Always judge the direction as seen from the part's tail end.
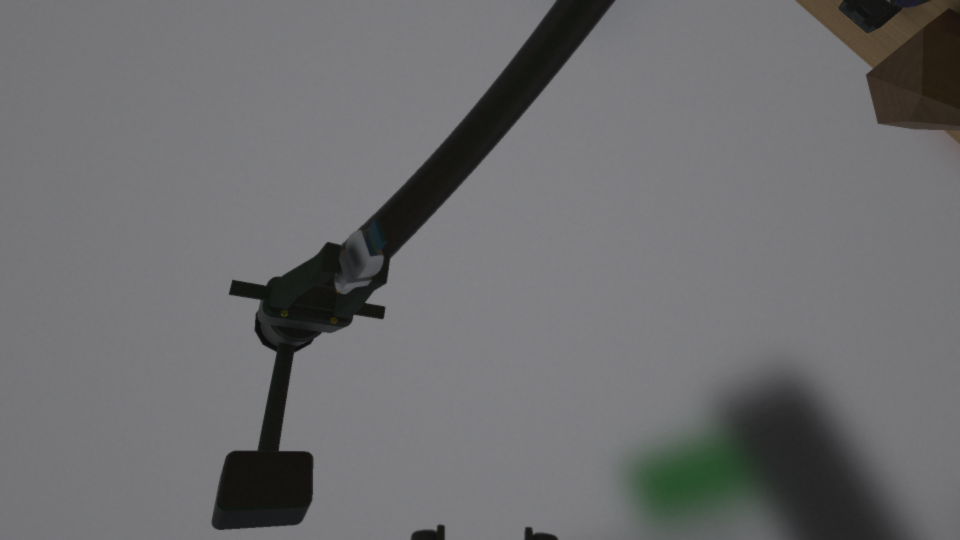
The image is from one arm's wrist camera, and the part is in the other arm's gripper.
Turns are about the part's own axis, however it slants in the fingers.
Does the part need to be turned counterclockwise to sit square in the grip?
Yes
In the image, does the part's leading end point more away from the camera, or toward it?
Toward
